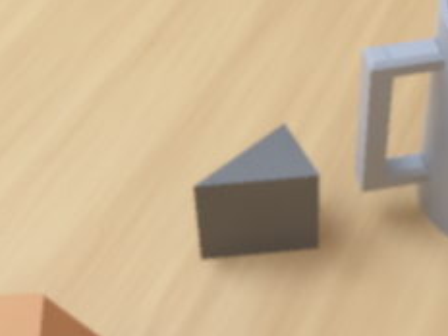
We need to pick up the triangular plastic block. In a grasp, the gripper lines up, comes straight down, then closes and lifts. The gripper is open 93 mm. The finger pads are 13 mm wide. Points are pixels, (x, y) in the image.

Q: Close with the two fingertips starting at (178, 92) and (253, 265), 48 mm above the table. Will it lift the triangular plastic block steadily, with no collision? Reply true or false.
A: false
